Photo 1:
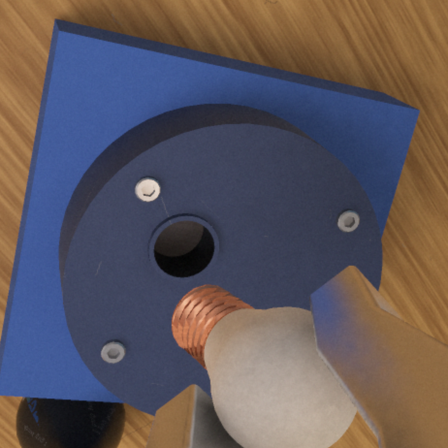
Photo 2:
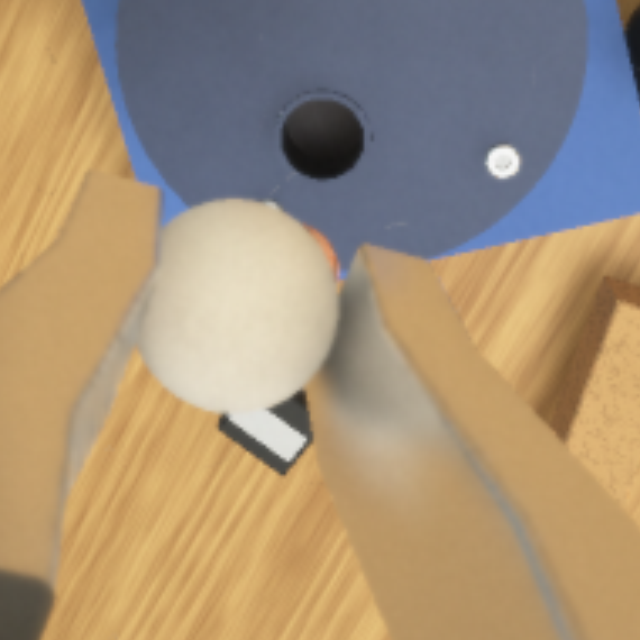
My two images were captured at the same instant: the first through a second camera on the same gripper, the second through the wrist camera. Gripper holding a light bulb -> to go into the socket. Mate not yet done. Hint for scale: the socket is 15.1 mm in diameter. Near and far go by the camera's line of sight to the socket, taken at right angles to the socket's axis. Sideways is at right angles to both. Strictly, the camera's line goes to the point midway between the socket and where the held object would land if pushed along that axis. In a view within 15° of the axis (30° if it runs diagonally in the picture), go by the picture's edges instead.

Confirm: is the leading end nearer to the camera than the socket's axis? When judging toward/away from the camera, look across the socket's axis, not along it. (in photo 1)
yes
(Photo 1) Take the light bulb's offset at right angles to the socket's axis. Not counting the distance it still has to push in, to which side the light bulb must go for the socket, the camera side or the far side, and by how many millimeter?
To the far side, 7 mm.
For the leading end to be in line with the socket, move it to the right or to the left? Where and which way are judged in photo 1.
right
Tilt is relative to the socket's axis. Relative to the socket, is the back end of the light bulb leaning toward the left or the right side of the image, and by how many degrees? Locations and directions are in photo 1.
Toward the right side, 15 degrees
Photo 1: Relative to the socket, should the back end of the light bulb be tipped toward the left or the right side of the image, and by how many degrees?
Toward the left side, 15 degrees
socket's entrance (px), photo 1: (184, 249)
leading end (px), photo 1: (202, 317)
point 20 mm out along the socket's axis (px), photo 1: (200, 282)
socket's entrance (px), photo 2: (322, 139)
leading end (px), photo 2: (292, 269)
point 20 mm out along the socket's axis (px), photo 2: (317, 170)
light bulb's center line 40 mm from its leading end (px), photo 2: (205, 320)
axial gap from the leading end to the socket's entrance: 47 mm
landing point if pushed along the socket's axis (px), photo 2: (310, 175)
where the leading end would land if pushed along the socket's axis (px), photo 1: (163, 231)
